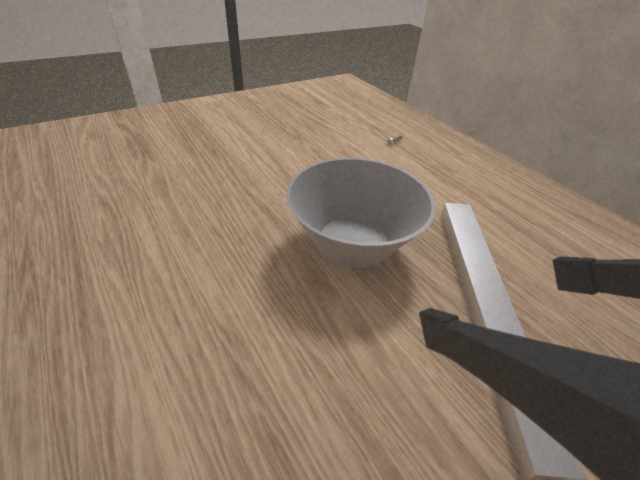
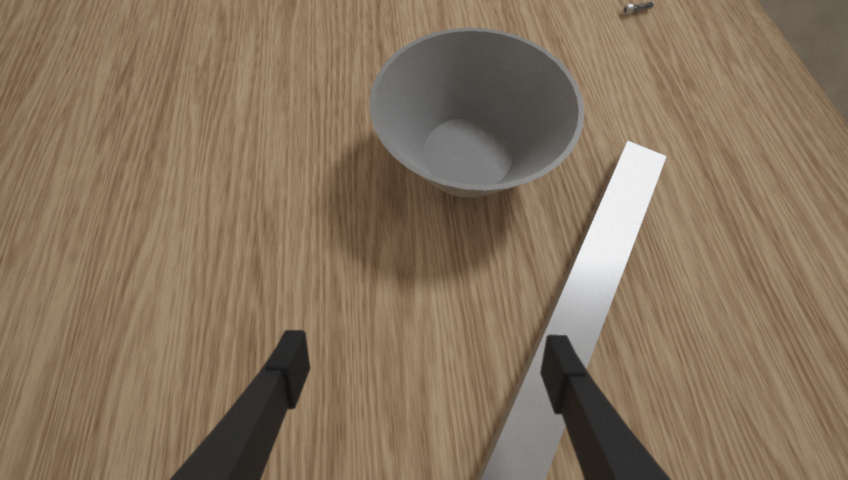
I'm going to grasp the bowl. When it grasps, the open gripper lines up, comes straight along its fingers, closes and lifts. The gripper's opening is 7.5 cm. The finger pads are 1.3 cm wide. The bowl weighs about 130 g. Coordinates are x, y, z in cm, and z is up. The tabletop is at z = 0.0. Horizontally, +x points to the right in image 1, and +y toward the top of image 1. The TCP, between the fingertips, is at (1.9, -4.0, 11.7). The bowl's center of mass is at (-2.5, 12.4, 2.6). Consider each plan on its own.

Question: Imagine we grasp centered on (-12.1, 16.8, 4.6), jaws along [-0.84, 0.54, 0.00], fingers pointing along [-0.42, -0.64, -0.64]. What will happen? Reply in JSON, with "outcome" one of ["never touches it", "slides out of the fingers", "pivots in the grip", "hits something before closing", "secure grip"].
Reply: {"outcome": "hits something before closing"}

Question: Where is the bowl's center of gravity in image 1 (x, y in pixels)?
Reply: (356, 222)

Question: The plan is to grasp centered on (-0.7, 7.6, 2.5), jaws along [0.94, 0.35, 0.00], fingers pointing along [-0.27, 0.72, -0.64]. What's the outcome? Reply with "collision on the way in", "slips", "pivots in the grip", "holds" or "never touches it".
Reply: slips

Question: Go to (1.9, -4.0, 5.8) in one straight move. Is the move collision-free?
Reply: Yes
